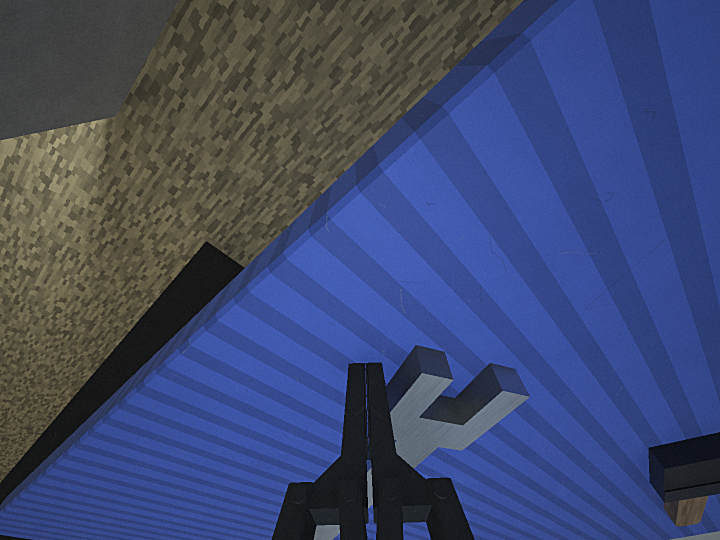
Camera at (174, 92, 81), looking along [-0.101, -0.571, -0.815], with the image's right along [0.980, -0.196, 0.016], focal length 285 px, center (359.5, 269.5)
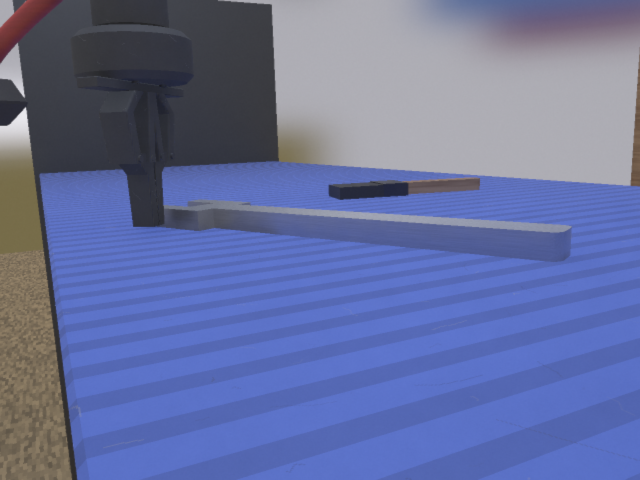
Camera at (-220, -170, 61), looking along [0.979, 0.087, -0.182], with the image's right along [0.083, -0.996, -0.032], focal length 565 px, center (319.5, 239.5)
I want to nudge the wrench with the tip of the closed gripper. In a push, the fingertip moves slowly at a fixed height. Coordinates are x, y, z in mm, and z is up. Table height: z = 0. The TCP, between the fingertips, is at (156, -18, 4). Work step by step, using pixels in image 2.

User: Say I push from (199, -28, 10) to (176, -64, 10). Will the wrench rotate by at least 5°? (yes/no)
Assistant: Center of mass: (308, 222)
Path: (181, 208) to (220, 211)
Looking along the push, its line passes 1 mm right of the center of mass.
That leaves almost no lever to turn it.
Answer: no
